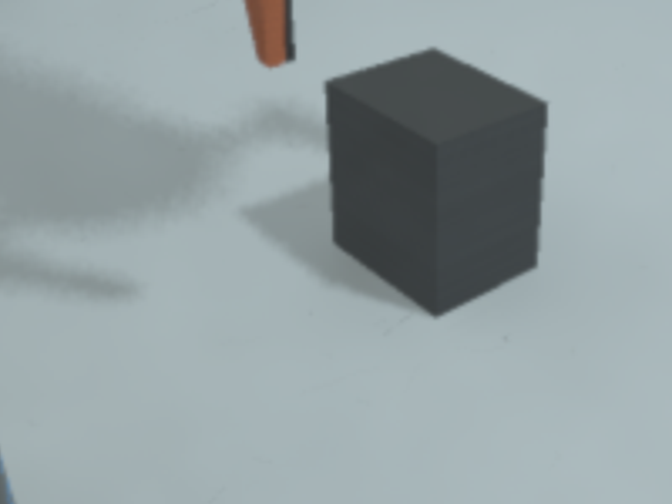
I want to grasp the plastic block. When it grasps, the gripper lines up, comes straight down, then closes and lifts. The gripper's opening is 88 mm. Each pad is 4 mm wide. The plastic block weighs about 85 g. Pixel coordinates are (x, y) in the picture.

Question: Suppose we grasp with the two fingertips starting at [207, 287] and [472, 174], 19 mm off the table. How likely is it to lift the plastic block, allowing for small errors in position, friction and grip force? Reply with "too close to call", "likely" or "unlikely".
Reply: too close to call
